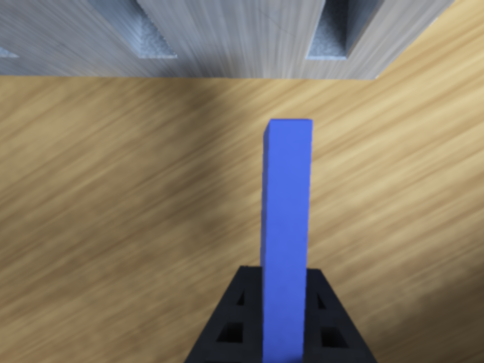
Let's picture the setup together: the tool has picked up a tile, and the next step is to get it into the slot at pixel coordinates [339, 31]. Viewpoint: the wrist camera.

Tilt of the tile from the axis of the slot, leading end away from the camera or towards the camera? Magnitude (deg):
towards, 3 degrees

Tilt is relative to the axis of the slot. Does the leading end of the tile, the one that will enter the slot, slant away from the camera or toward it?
toward

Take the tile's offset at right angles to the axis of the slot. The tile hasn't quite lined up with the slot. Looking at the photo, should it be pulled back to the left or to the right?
It should be pulled back to the right.

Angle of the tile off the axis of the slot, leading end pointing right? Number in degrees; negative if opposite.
-1

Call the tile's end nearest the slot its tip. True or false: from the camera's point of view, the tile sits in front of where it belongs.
False
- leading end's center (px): [283, 126]
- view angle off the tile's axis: 86 degrees
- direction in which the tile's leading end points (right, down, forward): [0.01, -0.99, -0.17]
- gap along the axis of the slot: 12 mm
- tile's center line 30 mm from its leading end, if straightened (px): [275, 298]
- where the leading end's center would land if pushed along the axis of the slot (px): [287, 54]
